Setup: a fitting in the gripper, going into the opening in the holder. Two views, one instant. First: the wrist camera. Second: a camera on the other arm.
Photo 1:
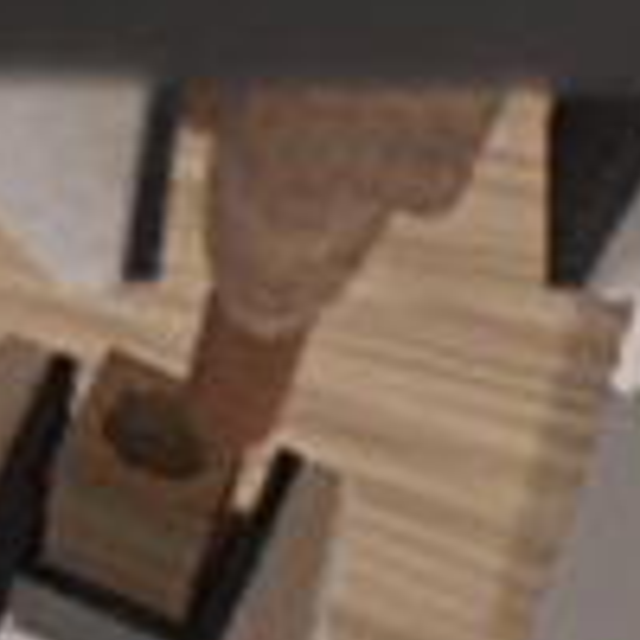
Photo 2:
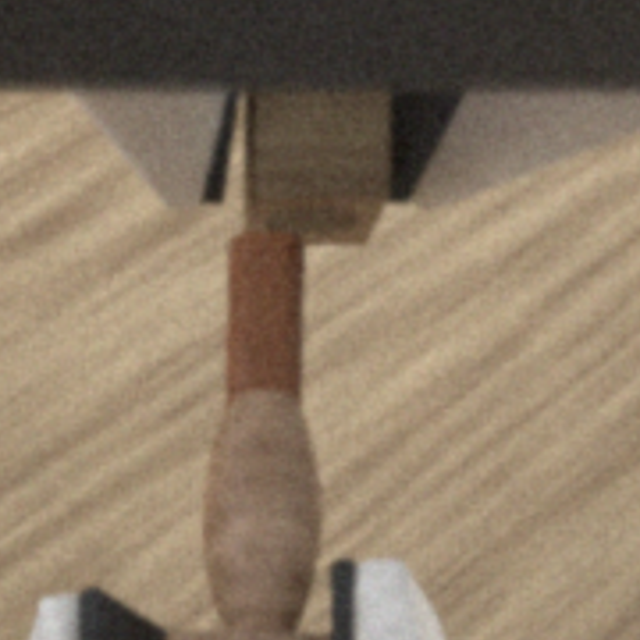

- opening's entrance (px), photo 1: (158, 434)
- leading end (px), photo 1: (228, 412)
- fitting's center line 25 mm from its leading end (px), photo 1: (315, 137)
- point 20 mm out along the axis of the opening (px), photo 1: (201, 231)
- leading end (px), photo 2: (266, 241)
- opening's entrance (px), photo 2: (313, 222)
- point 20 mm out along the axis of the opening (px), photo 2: (314, 483)
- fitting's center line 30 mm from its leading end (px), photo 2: (260, 622)
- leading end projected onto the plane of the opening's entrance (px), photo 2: (266, 238)
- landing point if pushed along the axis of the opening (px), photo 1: (227, 414)

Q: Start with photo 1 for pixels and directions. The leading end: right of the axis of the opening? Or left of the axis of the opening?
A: right

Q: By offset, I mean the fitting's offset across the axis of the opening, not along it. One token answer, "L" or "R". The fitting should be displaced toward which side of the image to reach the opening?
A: L

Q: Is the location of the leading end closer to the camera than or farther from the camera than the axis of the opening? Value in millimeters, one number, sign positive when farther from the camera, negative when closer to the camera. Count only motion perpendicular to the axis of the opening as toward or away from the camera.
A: 2

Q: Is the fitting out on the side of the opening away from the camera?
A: Yes

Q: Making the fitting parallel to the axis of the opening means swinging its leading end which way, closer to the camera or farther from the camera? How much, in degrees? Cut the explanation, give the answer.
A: farther, 1 deg

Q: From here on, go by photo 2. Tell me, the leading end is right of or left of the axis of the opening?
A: left

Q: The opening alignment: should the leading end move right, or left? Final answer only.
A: right
